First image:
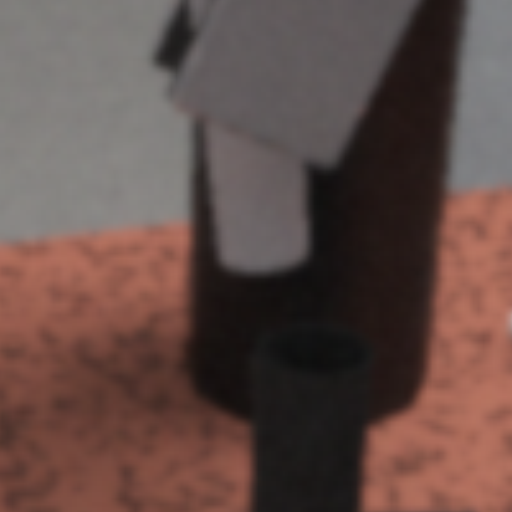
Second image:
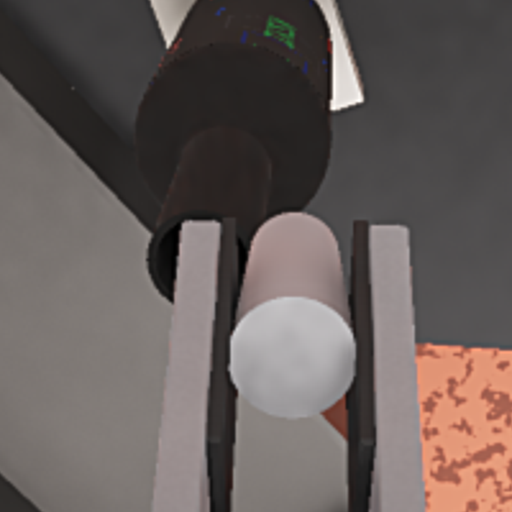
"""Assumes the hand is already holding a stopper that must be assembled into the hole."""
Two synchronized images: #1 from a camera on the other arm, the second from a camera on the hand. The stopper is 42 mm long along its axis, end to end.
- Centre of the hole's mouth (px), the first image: (314, 349)
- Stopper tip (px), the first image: (263, 252)
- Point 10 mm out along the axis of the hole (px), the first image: (318, 283)
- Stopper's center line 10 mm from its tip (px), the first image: (258, 187)
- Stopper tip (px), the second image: (294, 255)
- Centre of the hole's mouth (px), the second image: (202, 262)
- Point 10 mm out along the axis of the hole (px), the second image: (195, 289)
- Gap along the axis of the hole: 9 mm
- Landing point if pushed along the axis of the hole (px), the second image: (296, 233)
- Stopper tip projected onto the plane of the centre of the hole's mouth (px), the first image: (261, 306)
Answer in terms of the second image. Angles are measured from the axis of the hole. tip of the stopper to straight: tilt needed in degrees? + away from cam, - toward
-7°
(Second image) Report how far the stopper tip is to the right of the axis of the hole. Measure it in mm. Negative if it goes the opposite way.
13
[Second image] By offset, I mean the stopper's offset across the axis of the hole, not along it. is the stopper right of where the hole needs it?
yes
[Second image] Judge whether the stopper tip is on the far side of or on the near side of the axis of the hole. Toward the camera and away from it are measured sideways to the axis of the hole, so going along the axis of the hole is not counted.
Near side
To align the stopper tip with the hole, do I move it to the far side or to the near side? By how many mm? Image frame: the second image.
7 mm to the far side
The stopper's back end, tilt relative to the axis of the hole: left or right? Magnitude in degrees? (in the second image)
0°
